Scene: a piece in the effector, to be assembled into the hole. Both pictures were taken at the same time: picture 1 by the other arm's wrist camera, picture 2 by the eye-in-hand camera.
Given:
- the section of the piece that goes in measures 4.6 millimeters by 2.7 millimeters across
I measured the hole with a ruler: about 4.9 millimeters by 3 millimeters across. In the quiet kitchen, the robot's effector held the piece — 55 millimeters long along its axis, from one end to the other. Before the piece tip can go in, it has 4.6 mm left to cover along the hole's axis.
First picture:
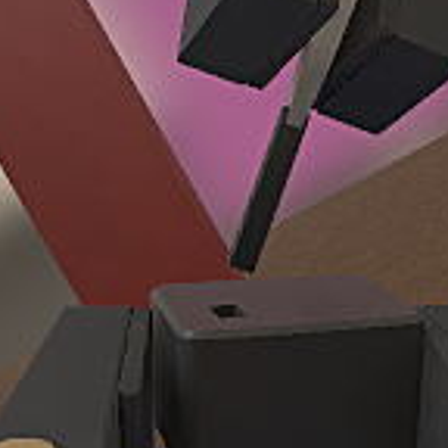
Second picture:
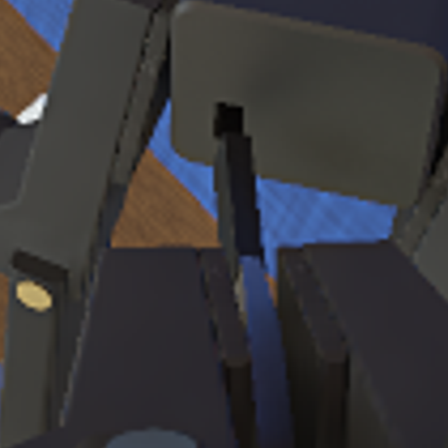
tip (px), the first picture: (239, 266)
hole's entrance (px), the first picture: (227, 311)
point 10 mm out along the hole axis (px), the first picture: (227, 217)
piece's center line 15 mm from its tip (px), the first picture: (288, 131)
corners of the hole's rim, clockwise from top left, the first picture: (208, 306), (235, 304), (247, 316), (219, 318)
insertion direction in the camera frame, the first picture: [0.01, 0.99, 0.15]
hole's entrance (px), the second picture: (228, 122)
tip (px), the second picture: (231, 150)
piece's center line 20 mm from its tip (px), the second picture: (247, 311)
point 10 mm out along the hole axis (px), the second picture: (199, 189)
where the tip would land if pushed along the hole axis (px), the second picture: (243, 120)
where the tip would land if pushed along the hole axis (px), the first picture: (239, 308)
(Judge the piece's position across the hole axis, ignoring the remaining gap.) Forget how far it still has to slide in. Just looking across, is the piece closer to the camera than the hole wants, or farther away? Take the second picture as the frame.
closer
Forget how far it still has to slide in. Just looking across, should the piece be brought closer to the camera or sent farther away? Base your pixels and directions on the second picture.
farther away
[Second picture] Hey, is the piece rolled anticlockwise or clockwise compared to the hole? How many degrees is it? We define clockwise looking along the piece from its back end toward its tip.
Hard to tell from this view: somewhere between 32° clockwise and 2° clockwise. A closer look or another angle would help.
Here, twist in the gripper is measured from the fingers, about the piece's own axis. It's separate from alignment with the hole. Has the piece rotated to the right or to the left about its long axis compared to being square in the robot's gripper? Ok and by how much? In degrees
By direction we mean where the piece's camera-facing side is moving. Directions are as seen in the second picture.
Hard to tell from this view: somewhere between 2° right and 31° right. I'd look again from closer, or from another side.
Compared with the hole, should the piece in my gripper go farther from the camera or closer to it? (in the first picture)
It should go closer to the camera.
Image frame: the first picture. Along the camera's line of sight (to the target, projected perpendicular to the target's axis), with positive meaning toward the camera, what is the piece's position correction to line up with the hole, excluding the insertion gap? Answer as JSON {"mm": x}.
{"mm": 1.1}
